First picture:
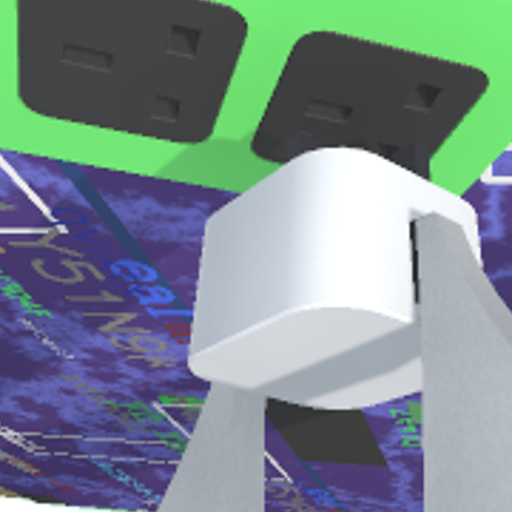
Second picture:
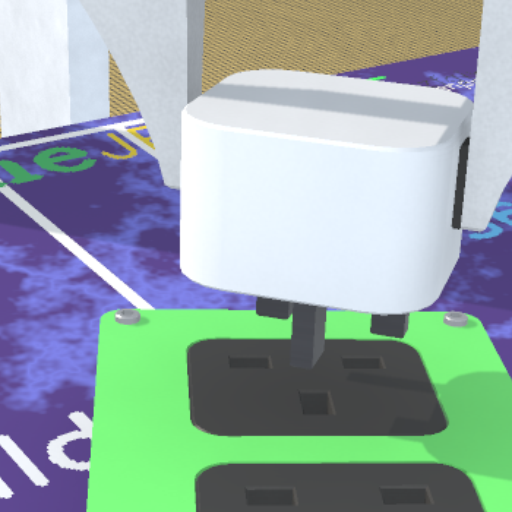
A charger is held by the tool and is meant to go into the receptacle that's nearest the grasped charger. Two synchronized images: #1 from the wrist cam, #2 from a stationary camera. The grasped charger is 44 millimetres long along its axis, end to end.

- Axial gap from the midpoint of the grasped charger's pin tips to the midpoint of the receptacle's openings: 10.7 mm
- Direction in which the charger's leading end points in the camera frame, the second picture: [-0.05, 0.89, 0.46]
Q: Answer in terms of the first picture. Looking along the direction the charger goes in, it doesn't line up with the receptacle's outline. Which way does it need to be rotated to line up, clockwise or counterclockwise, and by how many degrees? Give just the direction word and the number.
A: counterclockwise 22
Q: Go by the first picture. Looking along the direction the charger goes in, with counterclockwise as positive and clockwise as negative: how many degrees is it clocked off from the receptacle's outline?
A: -22°
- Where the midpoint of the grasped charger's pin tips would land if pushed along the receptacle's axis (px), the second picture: [314, 396]
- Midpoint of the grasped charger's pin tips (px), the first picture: [338, 154]
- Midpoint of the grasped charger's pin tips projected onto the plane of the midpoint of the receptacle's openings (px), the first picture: [339, 113]
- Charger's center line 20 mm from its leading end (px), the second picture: [324, 239]
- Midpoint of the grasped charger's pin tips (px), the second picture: [318, 343]
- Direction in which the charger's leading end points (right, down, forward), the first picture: [0.01, -0.81, 0.59]
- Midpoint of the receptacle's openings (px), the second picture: [312, 383]
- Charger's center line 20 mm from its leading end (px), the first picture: [338, 242]
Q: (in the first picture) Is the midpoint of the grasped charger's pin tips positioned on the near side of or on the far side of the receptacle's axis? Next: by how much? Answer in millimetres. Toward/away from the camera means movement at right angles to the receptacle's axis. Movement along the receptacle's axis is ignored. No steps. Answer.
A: Near side, 2.0 mm
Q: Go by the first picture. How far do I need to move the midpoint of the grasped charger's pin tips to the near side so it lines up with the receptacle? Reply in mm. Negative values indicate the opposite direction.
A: -2.0
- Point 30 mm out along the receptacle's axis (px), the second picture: [321, 232]
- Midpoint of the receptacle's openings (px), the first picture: [362, 119]
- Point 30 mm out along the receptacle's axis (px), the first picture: [364, 243]
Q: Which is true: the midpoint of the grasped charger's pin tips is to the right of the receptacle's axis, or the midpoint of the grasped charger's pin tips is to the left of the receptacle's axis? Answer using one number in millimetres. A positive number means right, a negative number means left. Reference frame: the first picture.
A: -5.0
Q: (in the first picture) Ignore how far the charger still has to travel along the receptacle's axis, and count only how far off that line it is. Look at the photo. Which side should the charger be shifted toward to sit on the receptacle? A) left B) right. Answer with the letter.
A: B
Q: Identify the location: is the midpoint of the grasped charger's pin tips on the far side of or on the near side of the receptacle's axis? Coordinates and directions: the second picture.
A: Near side
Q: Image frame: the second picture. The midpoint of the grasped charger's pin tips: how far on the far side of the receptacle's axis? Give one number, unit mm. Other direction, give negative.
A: -5.3
